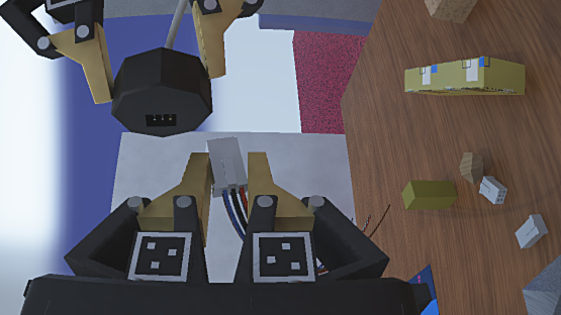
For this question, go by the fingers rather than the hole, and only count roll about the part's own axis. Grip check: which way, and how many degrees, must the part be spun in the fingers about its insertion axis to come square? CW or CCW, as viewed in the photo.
CCW 9.0°
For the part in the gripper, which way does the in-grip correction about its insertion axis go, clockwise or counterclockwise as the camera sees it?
counterclockwise
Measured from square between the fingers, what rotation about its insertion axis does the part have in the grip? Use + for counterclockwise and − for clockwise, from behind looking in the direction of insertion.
-9.0°
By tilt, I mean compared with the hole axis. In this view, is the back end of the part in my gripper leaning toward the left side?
No
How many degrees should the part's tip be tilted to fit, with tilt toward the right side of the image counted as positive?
6.9°
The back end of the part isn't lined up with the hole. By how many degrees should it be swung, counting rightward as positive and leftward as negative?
-6.9°
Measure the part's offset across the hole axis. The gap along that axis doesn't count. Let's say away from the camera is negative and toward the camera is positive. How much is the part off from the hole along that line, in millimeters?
-2 mm
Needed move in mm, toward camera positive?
2 mm
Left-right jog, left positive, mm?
22 mm
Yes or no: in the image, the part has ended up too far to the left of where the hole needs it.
No
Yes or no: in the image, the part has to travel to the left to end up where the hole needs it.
Yes
